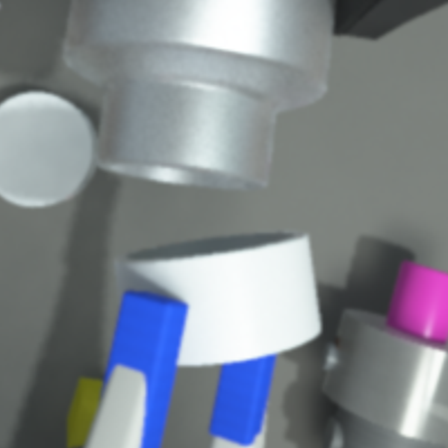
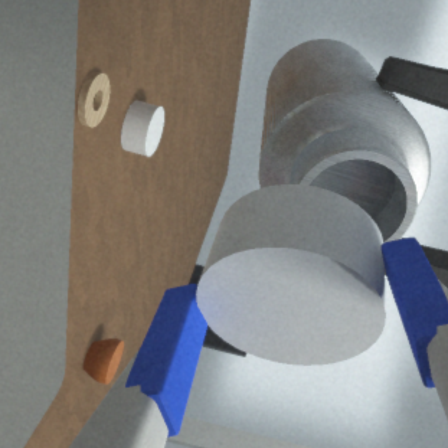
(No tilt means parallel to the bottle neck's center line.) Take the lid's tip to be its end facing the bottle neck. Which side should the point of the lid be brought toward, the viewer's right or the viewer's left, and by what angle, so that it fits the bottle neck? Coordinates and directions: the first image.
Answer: The viewer's right, 15°
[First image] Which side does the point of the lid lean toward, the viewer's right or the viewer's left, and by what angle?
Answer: The viewer's left, 15°
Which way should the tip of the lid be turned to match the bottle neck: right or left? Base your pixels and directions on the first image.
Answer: Right
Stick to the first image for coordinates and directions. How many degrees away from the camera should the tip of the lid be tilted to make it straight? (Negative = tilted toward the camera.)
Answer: 6°
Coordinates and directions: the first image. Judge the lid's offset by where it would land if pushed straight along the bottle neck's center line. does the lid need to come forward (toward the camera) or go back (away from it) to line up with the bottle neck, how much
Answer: forward, 12.6 mm
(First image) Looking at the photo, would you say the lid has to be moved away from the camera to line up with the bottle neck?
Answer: No
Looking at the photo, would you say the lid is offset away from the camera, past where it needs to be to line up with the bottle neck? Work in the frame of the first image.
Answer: Yes
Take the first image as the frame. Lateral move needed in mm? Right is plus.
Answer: -7.3 mm
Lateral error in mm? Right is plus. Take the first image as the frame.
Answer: 7.3 mm
